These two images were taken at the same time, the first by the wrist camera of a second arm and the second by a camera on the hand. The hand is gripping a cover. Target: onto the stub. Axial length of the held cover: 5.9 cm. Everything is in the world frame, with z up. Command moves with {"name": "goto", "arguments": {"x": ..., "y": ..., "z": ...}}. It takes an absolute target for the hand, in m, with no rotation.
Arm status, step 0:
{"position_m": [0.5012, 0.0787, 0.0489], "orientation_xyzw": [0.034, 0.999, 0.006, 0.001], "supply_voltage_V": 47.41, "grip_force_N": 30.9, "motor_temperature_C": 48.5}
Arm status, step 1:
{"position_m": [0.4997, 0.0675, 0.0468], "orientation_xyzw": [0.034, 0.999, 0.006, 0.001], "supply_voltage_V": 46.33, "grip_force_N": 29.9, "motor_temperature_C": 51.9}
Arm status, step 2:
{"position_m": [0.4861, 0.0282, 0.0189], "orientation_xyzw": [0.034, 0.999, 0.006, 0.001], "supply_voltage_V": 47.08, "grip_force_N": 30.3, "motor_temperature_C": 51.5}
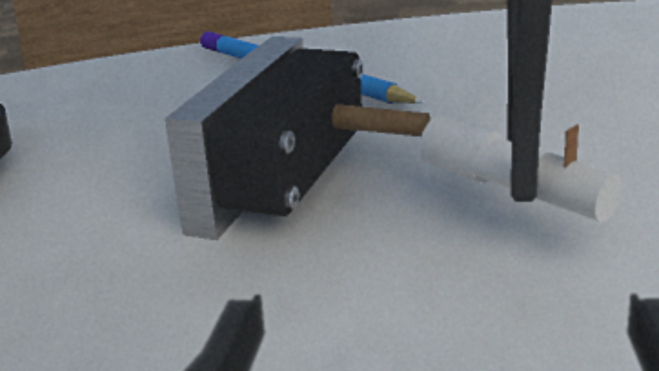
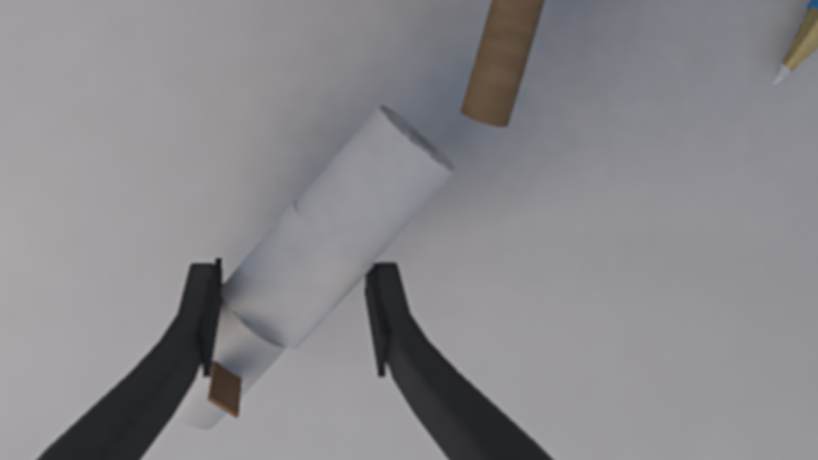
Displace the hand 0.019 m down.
{"name": "goto", "arguments": {"x": 0.4861, "y": 0.0282, "z": -0.0001}}
